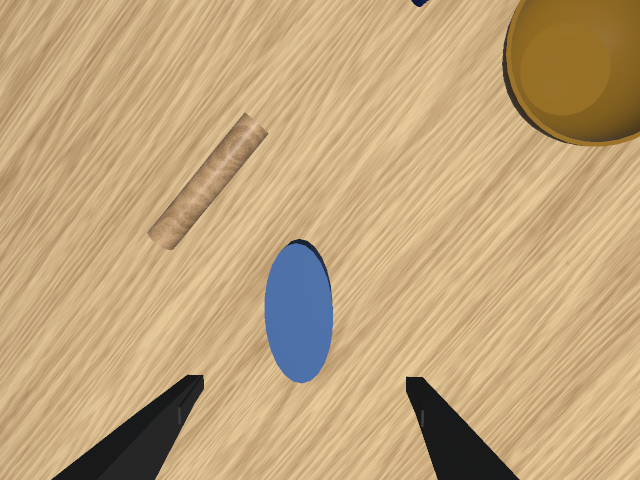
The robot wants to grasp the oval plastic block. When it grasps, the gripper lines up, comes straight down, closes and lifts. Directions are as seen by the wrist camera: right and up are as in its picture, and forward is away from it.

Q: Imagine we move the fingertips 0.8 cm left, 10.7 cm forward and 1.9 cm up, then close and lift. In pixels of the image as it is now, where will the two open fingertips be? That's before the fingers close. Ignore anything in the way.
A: [238, 302] and [361, 303]

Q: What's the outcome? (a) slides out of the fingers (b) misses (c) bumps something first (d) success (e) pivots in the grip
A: d
